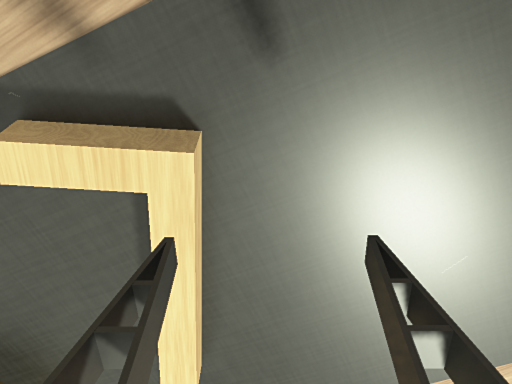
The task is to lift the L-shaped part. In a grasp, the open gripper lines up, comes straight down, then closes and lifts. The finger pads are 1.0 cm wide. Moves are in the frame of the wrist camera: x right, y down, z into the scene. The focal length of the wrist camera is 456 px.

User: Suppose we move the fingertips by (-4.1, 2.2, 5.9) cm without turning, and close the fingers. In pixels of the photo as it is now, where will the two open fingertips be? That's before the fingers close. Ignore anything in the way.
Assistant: (105, 283) and (237, 282)

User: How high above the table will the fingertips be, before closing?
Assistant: 2.6 cm

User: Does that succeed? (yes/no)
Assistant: no

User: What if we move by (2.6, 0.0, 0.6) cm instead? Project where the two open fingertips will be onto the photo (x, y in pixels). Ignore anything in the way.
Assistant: (263, 248) and (445, 246)

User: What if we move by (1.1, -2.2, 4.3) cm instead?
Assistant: (222, 180) and (367, 178)

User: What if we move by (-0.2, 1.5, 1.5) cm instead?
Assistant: (178, 290) and (349, 289)

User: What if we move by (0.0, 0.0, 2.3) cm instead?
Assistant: (187, 242) and (349, 240)

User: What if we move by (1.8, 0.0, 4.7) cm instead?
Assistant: (241, 235) and (383, 234)

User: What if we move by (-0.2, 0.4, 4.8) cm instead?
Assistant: (192, 244) and (332, 243)
